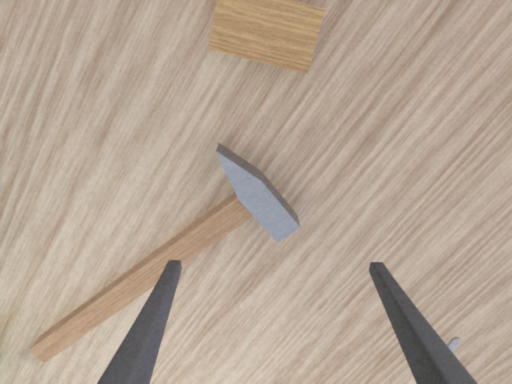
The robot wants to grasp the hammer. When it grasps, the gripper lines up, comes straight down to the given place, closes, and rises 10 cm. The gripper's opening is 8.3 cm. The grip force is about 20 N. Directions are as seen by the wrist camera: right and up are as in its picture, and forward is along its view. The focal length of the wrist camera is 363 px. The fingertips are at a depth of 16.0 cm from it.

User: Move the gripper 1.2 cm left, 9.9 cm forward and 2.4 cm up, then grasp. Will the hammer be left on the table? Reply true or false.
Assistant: true
